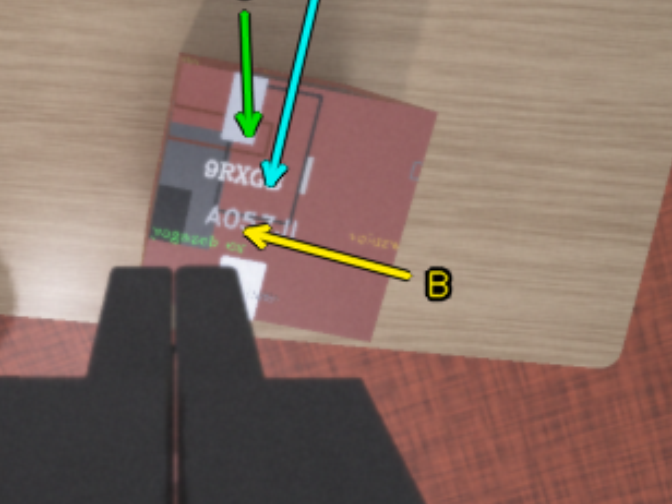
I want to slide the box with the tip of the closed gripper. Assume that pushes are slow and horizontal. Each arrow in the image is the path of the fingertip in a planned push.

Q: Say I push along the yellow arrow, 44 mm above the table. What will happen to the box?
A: It slides, and turns clockwise by about 45° (seen from above).
